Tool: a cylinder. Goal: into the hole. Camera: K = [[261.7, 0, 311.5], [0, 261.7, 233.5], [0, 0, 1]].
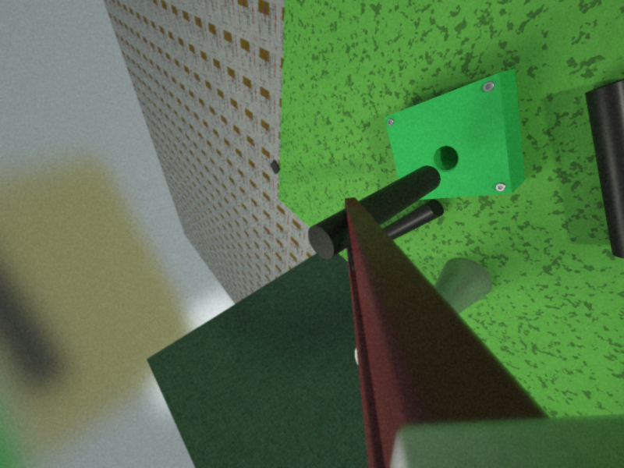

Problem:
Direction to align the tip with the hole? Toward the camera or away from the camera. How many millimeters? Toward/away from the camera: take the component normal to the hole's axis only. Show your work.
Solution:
Tip at x=427, y=178, hole at x=444, y=158
Gap along the axis ≈ 38.5 mm
Pushed straight in, it lands at x=453, y=162
Its miss has a component of 5.7 px toward the camera
Scale that way ≈ 1.34 px/mm
Offset = 5.7 / 1.34 = 4.3 mm
=> 4.3 mm away
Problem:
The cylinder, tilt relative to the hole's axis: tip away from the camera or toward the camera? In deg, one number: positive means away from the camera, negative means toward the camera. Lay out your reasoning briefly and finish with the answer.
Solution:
Tip at x=427, y=178
50 mm back along its center line: x=383, y=204
If it were straight, that would be at x=383, y=205
The difference has a component of 0.8 px toward the camera
At about 1.32 px/mm, that's 0.8 / 1.32 = 0.6 mm
Its rear end leans asin(0.6 / 50) = 1° that way, so its tip points away from the camera
=> 1
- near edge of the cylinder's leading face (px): x=438, y=172
